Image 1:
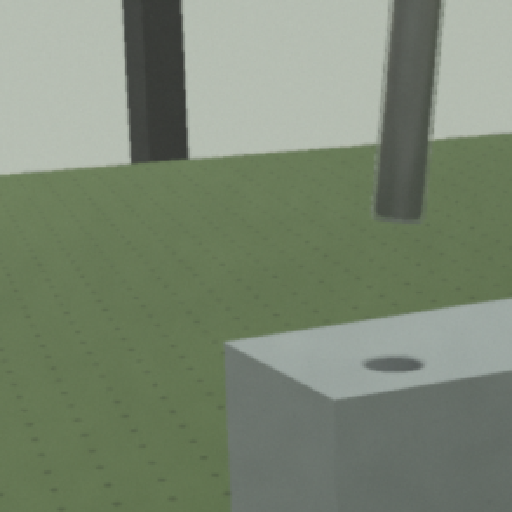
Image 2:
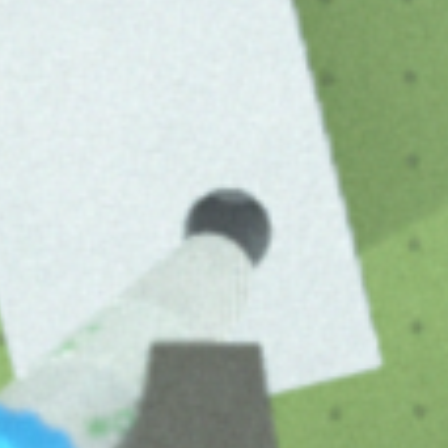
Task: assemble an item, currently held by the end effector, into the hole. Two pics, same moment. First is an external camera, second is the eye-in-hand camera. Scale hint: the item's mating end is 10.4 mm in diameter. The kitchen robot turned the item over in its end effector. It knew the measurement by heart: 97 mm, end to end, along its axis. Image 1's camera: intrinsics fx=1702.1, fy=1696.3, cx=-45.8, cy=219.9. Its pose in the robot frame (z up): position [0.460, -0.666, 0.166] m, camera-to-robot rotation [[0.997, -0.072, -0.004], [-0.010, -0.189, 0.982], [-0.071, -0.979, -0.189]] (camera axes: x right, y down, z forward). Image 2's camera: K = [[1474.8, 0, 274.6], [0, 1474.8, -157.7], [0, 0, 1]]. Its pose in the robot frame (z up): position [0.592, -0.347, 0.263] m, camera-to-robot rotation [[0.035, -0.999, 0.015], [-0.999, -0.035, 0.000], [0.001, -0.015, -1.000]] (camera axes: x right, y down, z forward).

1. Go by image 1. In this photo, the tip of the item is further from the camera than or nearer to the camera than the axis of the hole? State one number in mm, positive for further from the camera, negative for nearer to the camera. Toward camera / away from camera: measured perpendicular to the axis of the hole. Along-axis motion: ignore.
1.7

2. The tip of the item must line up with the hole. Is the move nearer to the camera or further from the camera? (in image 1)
nearer

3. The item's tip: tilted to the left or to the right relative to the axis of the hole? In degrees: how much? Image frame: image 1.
left, 6 degrees

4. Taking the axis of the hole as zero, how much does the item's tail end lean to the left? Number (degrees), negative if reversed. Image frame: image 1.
-6

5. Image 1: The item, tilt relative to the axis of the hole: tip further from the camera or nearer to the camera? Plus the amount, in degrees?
nearer, 7 degrees

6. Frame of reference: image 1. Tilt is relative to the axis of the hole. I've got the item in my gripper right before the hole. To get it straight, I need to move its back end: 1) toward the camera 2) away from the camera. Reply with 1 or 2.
1

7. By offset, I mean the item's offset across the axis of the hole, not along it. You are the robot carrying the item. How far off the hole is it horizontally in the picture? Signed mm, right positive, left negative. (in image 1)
+1.3 mm

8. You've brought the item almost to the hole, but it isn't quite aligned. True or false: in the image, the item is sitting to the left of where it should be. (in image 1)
False
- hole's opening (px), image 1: (394,363)
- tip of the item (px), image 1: (397,221)
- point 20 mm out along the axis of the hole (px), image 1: (391,265)
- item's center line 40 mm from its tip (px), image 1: (415,15)
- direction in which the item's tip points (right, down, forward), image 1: [-0.06, 0.99, 0.10]
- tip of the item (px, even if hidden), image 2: (208,280)
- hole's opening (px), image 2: (228,233)
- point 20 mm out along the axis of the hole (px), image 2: (223,275)
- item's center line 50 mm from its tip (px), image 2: (129,372)
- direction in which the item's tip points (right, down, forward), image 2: [0.08, 0.15, 0.99]
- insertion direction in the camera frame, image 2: [0.00, 0.01, 1.00]
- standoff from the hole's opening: 28.4 mm
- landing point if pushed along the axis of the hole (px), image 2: (218,219)
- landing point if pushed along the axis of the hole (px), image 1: (400,360)

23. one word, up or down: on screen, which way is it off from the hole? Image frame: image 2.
up

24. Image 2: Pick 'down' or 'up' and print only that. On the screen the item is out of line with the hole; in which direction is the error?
up
